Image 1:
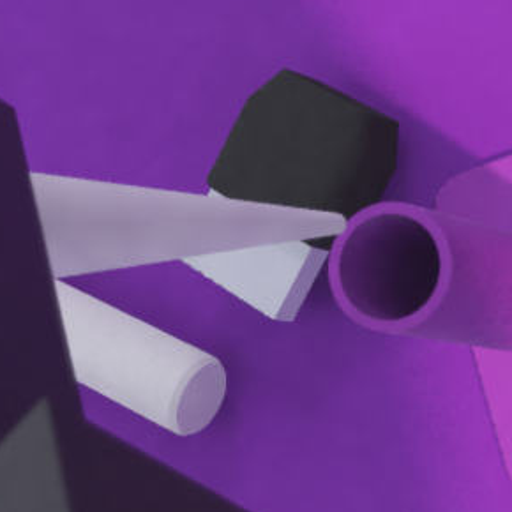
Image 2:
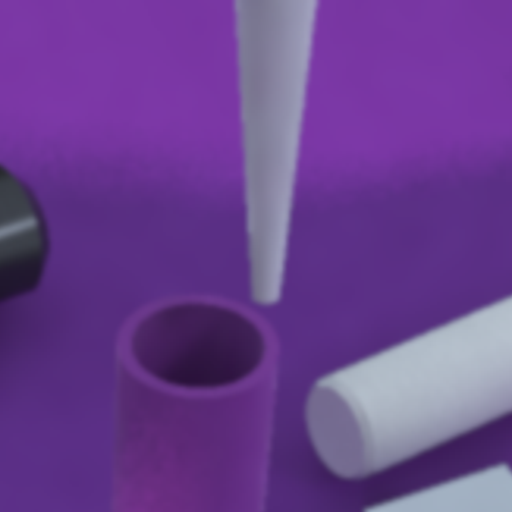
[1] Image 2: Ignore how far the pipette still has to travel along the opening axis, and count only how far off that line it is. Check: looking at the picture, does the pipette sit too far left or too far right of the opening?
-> Too far right
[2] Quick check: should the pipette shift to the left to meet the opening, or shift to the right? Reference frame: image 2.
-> It should shift to the left.
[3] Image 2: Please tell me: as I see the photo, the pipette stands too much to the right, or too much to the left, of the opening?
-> Too much to the right
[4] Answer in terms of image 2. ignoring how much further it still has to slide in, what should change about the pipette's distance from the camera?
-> make it closer
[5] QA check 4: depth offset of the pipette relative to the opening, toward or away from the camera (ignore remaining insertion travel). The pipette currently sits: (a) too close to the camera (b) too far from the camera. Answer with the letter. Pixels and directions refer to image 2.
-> b
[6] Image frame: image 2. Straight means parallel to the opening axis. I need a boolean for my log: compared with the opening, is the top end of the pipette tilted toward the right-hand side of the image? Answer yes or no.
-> no
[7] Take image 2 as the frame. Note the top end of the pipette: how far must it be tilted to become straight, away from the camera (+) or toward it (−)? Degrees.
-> -8°
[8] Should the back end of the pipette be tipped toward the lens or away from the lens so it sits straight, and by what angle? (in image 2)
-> Toward the lens, 8°
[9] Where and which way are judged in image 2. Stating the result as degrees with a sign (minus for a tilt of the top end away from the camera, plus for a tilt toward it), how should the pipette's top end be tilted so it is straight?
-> +8°
